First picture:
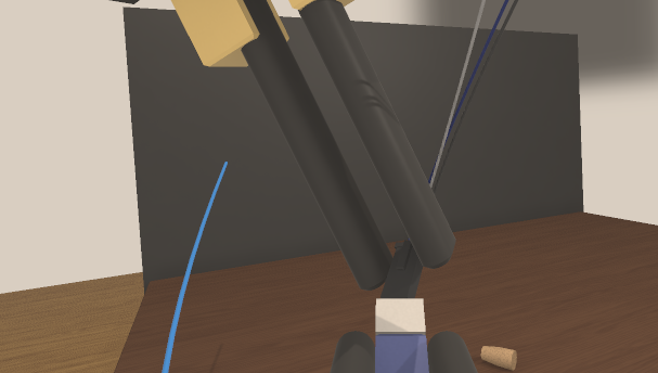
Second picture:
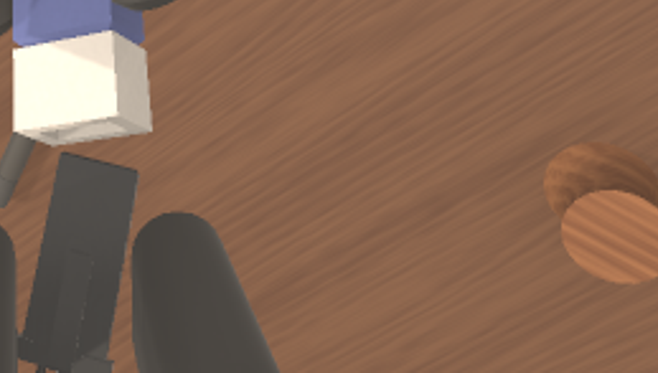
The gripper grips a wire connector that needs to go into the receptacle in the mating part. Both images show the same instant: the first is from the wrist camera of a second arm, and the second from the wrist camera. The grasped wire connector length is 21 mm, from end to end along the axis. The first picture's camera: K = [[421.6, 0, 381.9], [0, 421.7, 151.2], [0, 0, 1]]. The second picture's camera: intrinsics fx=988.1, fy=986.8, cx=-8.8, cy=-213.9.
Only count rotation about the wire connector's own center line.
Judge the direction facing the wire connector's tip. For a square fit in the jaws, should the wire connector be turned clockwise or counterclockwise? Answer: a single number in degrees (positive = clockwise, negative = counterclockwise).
-7
